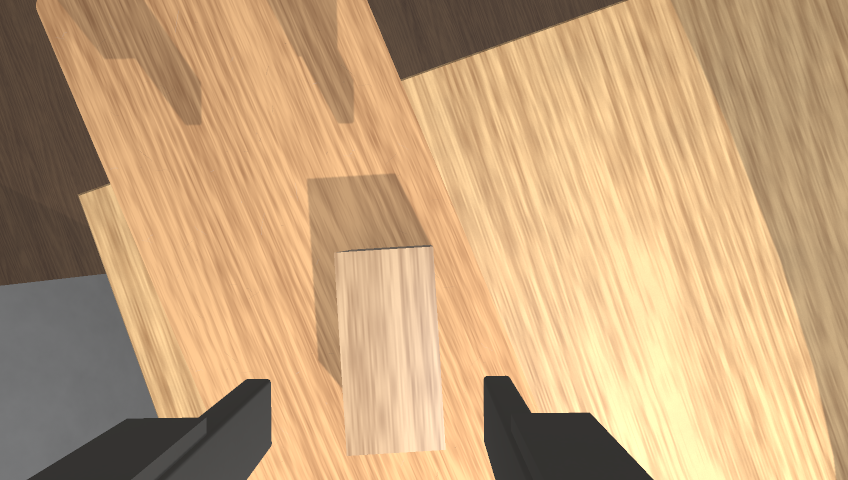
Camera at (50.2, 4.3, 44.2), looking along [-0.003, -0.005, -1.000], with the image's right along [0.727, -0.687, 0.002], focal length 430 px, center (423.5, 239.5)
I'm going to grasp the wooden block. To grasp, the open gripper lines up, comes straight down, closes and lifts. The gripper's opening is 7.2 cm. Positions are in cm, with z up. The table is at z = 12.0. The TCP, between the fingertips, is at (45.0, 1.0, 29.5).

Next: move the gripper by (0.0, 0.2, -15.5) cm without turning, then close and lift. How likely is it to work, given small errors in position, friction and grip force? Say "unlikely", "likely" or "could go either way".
likely

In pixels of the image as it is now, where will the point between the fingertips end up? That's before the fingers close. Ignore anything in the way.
(398, 319)

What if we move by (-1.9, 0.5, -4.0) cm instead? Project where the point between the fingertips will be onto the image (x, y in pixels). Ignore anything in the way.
(348, 394)

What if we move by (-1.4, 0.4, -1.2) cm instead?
(347, 415)

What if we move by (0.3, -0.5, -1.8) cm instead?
(398, 395)
